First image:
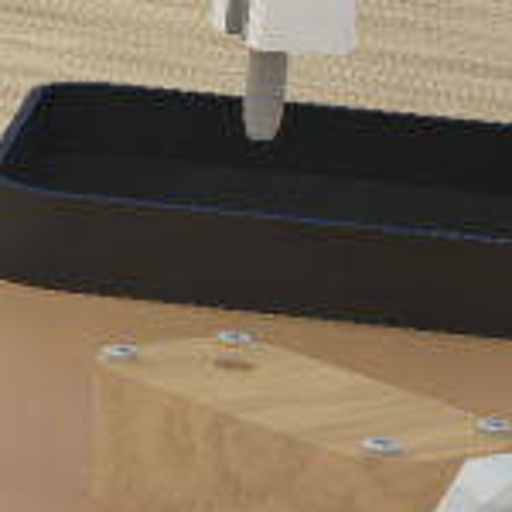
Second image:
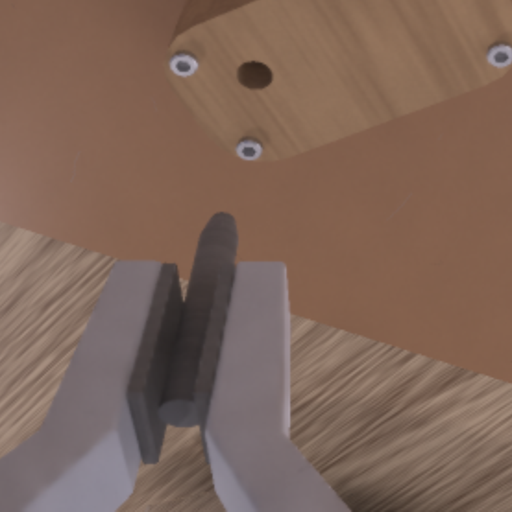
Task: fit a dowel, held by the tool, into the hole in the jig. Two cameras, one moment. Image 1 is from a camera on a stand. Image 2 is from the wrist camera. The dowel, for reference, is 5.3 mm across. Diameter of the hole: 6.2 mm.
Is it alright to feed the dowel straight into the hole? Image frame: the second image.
Yes. It's lined up and straight, so guide it straight in.
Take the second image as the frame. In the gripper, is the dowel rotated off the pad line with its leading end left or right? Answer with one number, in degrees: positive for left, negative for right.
0.3
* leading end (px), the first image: [260, 137]
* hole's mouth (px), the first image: [237, 365]
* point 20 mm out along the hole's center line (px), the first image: [252, 223]
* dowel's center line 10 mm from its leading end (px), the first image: [267, 64]
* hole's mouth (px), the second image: [254, 75]
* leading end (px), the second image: [223, 220]
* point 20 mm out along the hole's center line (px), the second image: [236, 159]
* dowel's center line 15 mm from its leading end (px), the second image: [203, 313]
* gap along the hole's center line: 32 mm
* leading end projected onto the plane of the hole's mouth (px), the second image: [254, 75]
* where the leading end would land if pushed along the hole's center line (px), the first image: [236, 365]
